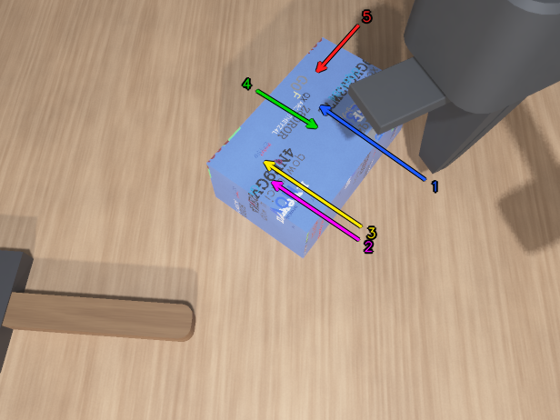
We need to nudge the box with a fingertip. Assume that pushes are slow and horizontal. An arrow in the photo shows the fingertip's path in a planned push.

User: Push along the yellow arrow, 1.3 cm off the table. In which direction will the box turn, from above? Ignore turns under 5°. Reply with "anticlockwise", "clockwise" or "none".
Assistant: clockwise
